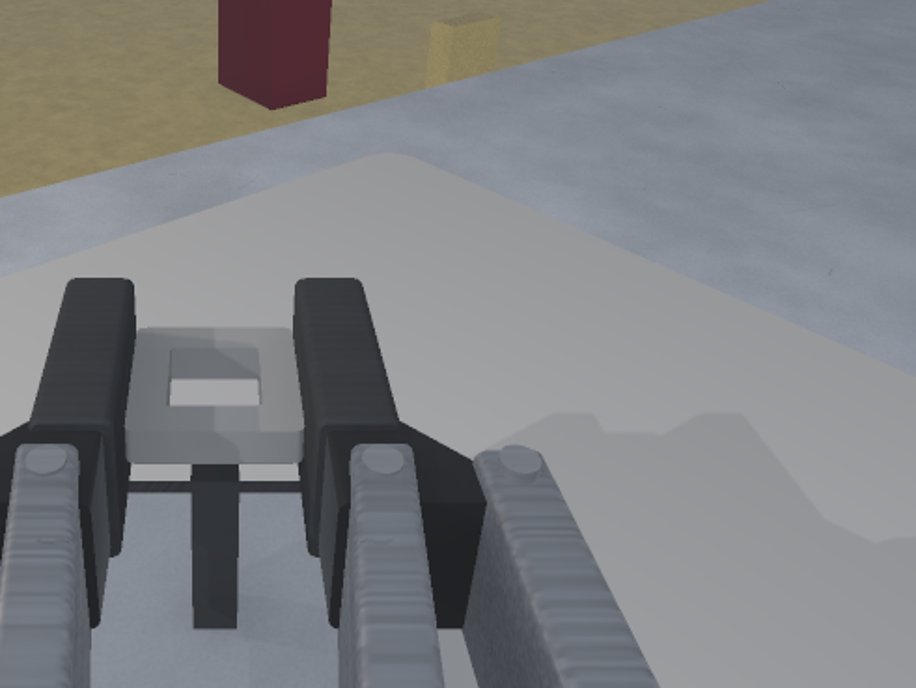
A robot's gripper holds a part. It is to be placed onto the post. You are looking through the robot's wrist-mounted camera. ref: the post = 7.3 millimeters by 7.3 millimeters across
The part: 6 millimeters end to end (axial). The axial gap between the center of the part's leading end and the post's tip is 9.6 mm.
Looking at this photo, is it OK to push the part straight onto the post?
Yes. It's lined up and straight, so slide it straight on.

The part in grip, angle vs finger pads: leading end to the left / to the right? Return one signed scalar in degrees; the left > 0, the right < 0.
0

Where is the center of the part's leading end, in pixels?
x=214, y=407

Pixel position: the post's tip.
x=215, y=464

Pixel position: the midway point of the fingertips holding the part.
x=214, y=340

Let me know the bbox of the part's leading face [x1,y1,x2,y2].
[125, 358, 303, 465]

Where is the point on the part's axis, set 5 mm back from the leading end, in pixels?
x=214, y=380

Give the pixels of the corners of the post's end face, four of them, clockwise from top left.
x=191, y=447, x=238, y=447, x=239, y=481, x=190, y=481

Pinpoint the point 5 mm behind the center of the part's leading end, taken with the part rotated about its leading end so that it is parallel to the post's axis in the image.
x=214, y=380

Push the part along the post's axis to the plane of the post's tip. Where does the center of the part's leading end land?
x=214, y=457
